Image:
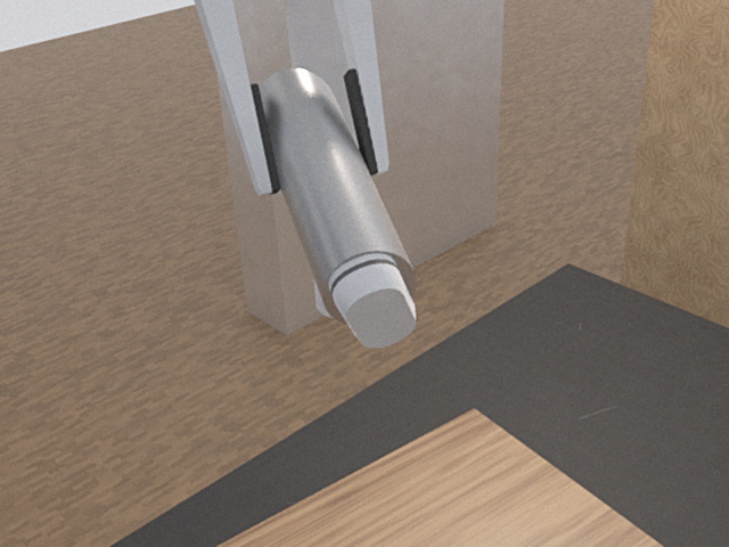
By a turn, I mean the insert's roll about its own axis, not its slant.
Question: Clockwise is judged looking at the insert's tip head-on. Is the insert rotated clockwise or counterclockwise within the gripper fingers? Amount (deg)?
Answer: 21.3° counterclockwise
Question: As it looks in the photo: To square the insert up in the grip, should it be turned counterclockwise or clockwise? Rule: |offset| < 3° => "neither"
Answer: clockwise
